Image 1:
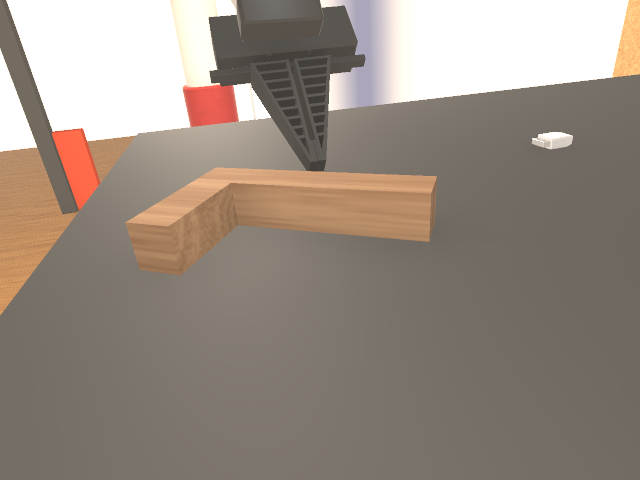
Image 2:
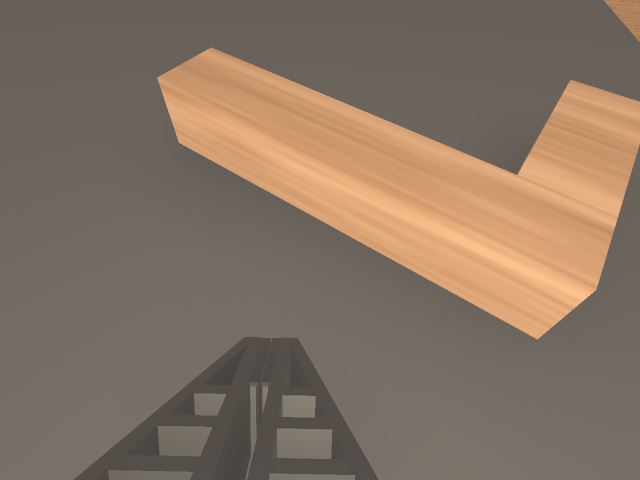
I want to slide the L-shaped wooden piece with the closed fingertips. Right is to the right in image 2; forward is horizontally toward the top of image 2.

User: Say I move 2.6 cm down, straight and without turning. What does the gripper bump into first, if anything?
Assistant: The table

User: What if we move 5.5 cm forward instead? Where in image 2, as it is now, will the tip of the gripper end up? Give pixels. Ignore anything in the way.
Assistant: (284, 199)

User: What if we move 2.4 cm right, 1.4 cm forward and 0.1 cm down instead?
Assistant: (367, 315)

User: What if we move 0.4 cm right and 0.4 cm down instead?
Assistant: (288, 375)
